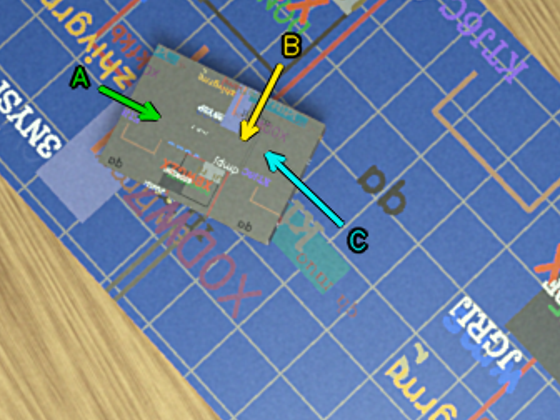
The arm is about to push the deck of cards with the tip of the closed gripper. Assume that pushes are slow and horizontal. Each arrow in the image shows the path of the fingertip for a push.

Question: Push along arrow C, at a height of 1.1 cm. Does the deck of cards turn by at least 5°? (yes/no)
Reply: yes
